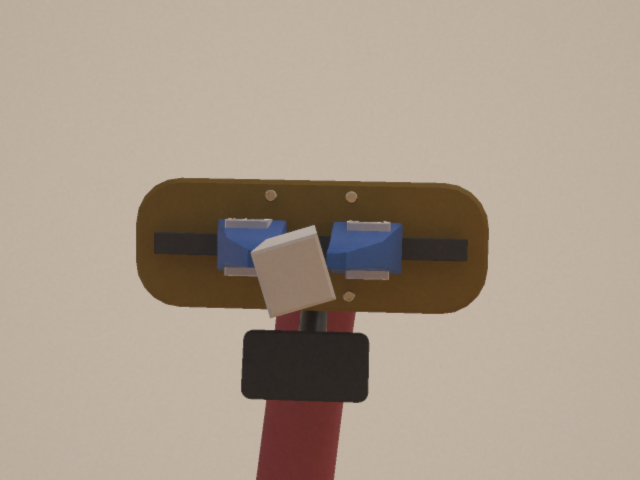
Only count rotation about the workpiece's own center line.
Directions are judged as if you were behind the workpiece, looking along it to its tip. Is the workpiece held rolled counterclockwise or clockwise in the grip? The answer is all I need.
clockwise

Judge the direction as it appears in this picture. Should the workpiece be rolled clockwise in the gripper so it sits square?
yes

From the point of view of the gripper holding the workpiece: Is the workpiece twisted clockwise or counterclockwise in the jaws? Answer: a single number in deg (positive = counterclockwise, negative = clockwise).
-18
